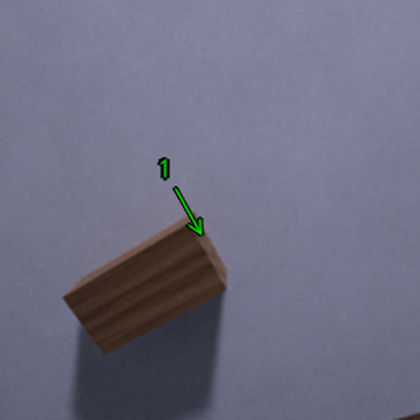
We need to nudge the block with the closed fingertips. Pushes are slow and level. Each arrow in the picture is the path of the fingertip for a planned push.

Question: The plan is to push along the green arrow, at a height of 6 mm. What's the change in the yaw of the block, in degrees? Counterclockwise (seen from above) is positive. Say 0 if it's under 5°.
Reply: -25
